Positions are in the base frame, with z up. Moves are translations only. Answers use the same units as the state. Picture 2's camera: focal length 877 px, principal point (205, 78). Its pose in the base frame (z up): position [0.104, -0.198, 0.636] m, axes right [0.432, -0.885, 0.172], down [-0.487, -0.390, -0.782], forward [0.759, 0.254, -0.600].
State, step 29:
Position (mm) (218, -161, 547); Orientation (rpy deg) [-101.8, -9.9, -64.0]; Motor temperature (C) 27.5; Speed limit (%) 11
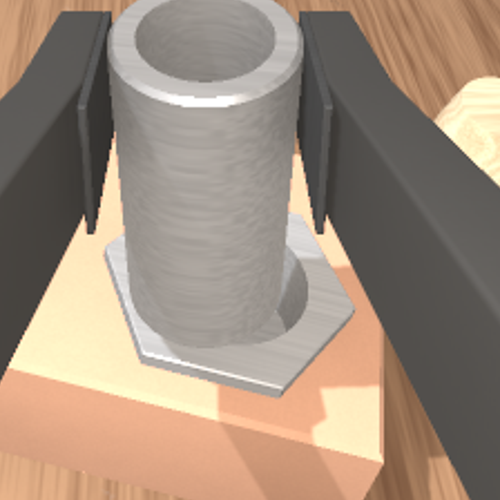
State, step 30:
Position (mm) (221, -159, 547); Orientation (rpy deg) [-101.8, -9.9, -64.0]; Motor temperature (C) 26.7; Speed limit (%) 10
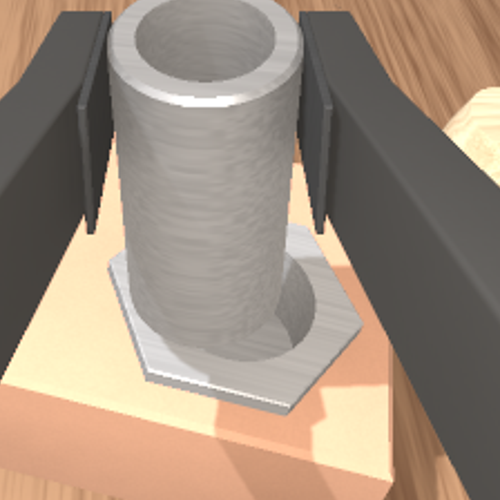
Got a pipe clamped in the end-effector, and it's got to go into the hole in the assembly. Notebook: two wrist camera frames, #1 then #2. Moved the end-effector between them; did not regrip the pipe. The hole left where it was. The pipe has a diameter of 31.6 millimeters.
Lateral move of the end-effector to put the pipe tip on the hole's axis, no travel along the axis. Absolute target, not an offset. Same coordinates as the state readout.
(233, -163, 547)

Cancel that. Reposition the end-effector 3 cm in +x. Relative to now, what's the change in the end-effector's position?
(30, 0, 0)
